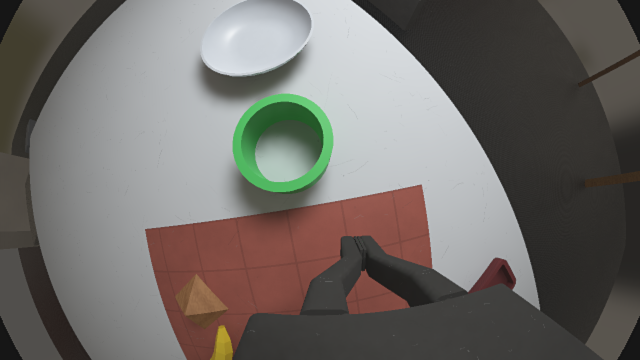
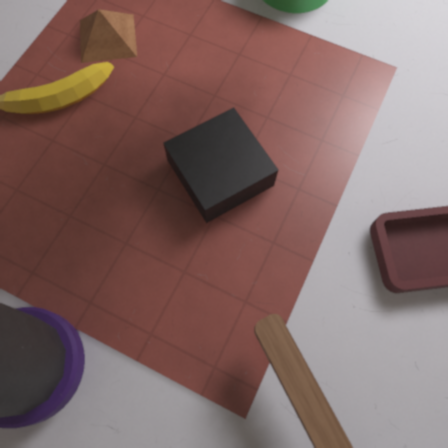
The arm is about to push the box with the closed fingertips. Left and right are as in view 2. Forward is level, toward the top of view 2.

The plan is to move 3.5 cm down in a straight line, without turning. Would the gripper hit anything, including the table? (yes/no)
no
